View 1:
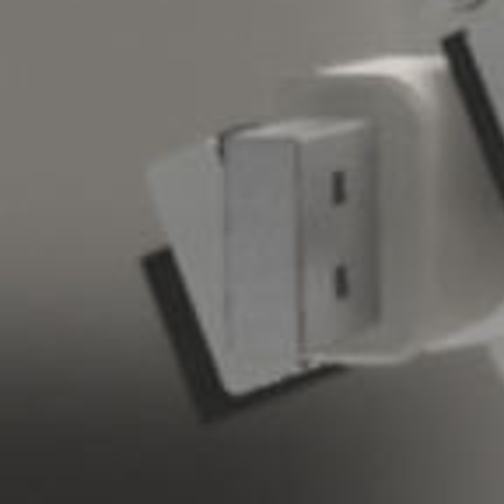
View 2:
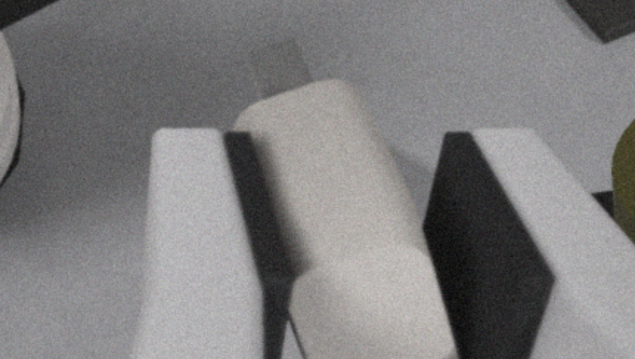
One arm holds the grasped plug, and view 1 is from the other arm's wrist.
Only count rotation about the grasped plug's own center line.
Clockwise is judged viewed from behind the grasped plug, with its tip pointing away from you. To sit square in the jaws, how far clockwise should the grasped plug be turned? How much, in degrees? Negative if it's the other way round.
22
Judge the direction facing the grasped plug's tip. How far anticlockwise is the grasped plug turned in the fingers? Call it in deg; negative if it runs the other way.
-22
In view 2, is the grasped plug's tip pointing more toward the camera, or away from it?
Away
